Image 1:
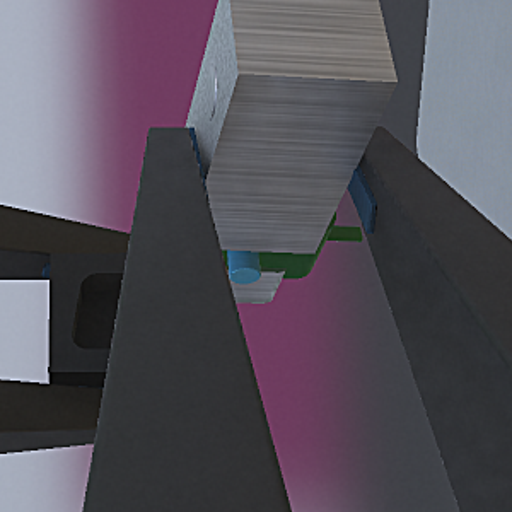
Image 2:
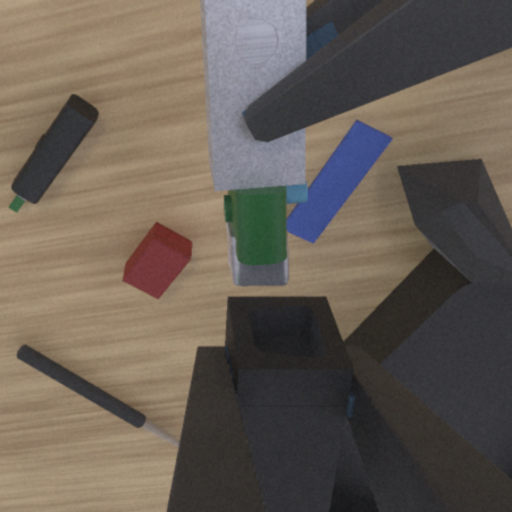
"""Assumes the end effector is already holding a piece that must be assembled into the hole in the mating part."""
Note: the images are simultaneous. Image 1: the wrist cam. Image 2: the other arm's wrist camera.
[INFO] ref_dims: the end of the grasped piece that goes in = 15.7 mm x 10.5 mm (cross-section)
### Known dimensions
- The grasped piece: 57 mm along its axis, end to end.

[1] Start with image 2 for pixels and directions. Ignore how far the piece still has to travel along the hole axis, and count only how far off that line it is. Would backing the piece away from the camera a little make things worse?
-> Yes
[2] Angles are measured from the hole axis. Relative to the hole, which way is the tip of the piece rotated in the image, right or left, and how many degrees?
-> Right, 6 degrees
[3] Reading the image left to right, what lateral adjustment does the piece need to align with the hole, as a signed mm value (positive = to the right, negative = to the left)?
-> +6.4 mm
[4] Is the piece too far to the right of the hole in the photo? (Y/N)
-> N
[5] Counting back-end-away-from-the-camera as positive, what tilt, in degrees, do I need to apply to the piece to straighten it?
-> -4 degrees
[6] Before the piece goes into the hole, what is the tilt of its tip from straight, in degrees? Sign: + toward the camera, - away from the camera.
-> +4°
